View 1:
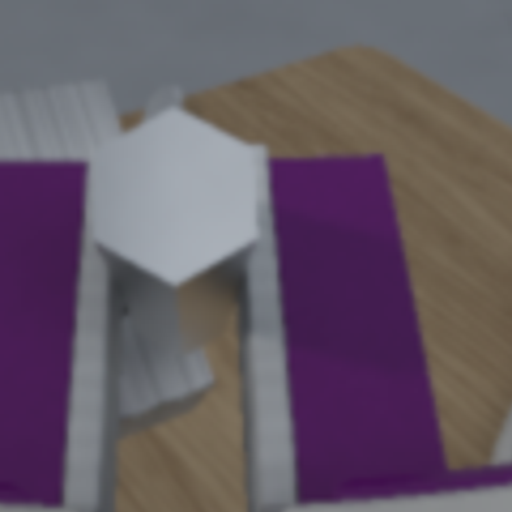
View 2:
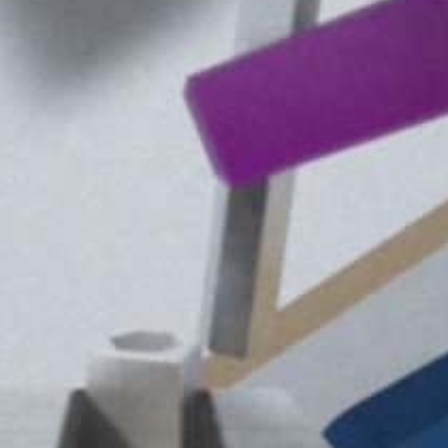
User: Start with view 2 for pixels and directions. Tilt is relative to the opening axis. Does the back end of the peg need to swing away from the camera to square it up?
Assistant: Yes

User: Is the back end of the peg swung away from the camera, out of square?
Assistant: No

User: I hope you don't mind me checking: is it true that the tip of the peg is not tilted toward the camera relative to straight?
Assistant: Yes

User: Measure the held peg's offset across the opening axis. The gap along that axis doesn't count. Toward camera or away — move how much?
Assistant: 2.8 mm away from the camera.

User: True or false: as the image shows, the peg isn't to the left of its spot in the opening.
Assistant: True

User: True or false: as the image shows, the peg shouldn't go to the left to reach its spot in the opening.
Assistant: False

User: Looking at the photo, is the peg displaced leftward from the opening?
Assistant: No

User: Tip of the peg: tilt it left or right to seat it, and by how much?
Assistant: Right by 7°

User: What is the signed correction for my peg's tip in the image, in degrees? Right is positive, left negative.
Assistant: 7°

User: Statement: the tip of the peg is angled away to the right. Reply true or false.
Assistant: false
